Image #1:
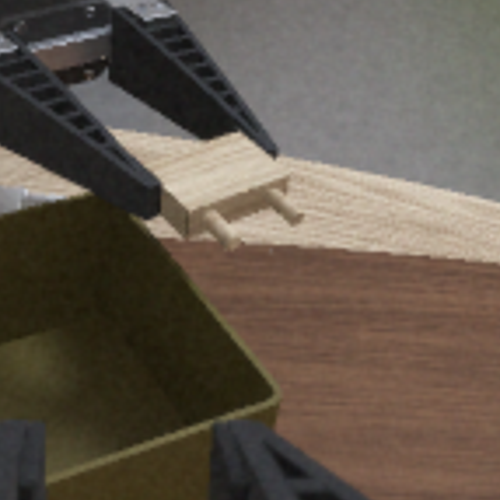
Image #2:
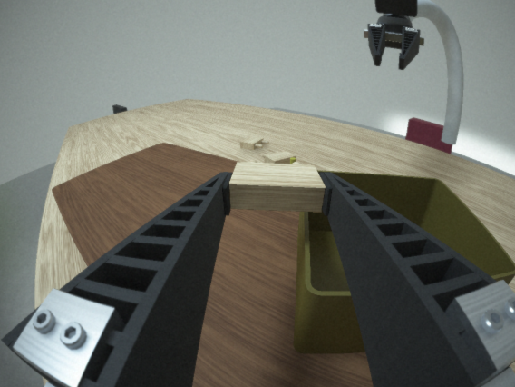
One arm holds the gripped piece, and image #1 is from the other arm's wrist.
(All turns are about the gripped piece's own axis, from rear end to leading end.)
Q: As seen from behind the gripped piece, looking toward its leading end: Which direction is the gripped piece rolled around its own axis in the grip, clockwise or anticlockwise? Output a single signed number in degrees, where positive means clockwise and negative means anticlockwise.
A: 2.5

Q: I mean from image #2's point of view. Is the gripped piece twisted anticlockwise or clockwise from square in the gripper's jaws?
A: Clockwise

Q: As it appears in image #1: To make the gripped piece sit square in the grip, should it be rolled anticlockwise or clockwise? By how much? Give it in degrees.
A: 2.5° clockwise

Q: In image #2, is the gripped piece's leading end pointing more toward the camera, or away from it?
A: Away
